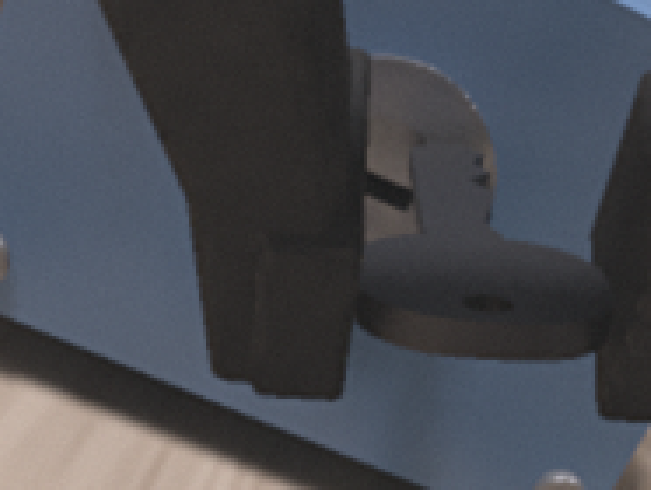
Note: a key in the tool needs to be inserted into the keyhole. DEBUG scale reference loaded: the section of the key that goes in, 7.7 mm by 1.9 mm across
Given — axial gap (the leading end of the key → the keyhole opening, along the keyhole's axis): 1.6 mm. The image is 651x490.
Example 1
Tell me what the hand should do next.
Twist the key 19.5° clockwise, as seen from its back end. Move the key 7.6 mm to the left and 2.3 mm away from the viewer. Then slide it straight in.
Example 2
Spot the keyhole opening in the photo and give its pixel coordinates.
(375, 186)
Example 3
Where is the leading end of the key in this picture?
(446, 152)
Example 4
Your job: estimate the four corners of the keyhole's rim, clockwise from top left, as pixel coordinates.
(344, 158), (417, 191), (406, 213), (334, 181)
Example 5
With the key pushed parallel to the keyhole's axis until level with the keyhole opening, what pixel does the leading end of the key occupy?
(445, 147)
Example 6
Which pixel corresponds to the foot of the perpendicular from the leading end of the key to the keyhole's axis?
(376, 191)
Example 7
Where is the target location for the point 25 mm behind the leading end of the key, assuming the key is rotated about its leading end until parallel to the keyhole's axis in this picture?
(465, 235)
